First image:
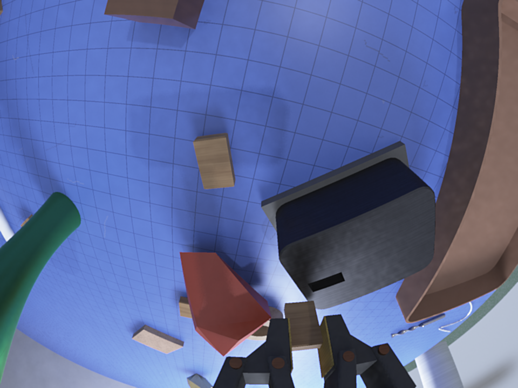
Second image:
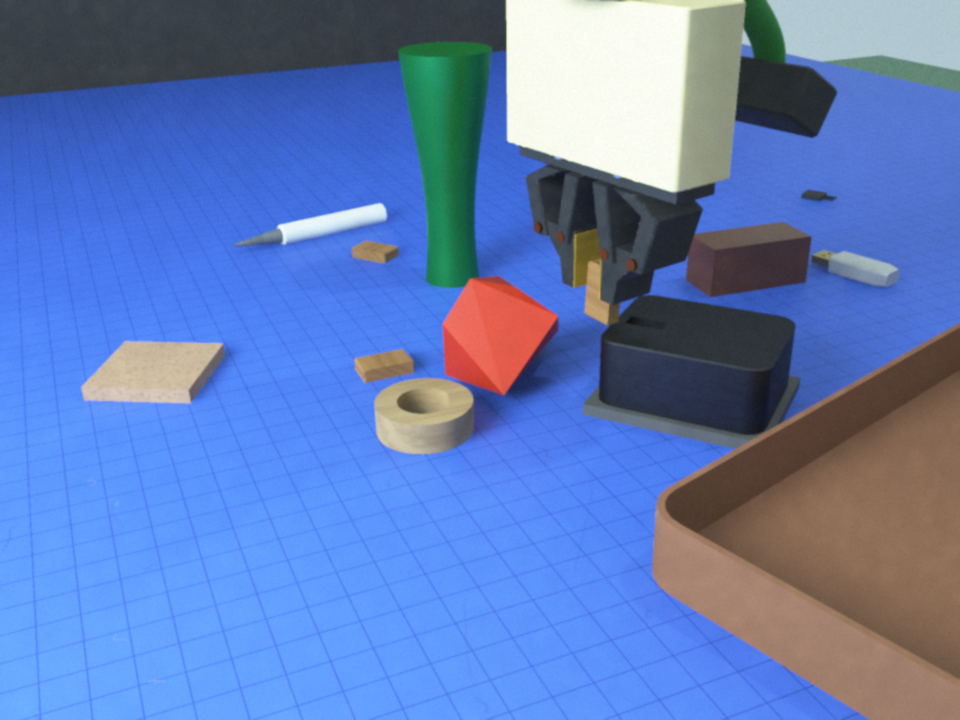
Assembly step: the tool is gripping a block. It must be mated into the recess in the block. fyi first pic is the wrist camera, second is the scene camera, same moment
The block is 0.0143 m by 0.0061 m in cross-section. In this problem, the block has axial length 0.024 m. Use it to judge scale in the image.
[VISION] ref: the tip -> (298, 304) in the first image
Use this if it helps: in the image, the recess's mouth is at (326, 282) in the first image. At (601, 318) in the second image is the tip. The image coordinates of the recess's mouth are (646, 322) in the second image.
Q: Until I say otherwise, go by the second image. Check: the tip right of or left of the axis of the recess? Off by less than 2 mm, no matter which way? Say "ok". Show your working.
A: Tip at (601, 318), recess at (646, 322)
Gap along the axis ≈ 1.9 mm
Pushed straight in, it lands at (601, 322)
Its miss has a component of 45.5 px left
Scale that way ≈ 2.42 px/mm
Offset = 45.5 / 2.42 = 18.8 mm
Answer: Left
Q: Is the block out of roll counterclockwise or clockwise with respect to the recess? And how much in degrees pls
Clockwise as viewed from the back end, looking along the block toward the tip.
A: Clockwise, 27 degrees
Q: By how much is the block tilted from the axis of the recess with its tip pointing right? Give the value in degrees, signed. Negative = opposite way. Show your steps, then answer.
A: Tip at (601, 318)
10 mm back along its center line: (603, 296)
If it were straight, that would be at (602, 296)
The difference has a component of 1.1 px right
At about 2.44 px/mm, that's 1.1 / 2.44 = 0.5 mm
Its back end leans asin(0.5 / 10) = 3° that way, so its tip points left
Answer: -3
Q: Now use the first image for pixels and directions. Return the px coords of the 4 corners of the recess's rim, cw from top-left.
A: (307, 283), (341, 271), (345, 281), (313, 292)
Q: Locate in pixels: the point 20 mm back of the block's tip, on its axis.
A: (304, 340)
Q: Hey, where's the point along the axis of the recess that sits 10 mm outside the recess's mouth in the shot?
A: (331, 300)
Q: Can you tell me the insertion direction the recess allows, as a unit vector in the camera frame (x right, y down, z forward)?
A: [0.00, -0.51, 0.86]
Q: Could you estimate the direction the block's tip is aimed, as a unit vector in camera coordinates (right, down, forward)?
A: [-0.04, -0.49, 0.87]
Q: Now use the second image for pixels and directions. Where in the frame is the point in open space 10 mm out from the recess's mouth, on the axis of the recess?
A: (647, 300)
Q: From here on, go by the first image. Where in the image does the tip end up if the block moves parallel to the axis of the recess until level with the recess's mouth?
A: (298, 301)
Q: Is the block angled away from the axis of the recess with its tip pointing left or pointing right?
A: Left
